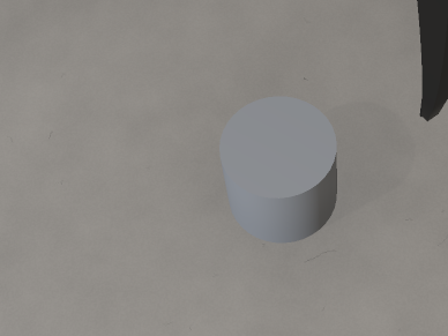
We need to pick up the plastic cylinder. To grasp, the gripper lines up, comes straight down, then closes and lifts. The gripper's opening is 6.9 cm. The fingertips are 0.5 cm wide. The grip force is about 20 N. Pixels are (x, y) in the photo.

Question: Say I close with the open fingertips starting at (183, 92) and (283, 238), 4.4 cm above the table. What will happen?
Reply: The fingers miss it, and close on air.
